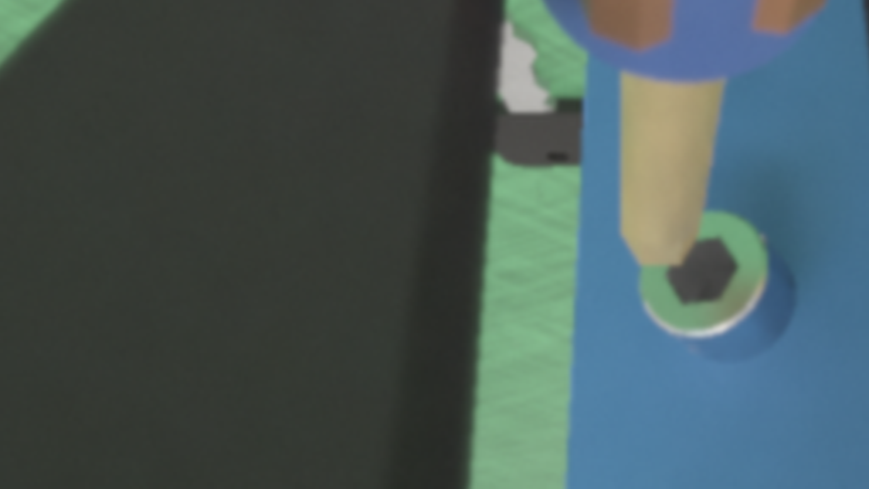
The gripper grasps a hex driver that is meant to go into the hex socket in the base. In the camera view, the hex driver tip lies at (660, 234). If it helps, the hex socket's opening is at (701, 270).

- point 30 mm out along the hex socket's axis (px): (586, 160)
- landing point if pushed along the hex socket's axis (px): (699, 272)
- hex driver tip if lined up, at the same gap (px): (661, 233)
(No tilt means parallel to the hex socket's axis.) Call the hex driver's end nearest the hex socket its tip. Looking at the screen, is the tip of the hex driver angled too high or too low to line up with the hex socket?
Too high
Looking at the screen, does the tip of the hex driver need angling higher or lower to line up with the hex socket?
Lower
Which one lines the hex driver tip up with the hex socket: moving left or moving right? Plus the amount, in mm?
right, 0.2 mm
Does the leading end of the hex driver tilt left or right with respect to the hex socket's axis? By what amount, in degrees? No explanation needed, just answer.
left, 23°
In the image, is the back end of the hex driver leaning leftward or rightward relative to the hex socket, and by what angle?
Rightward, 23°
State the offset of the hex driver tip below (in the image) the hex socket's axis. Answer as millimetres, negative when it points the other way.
0.2
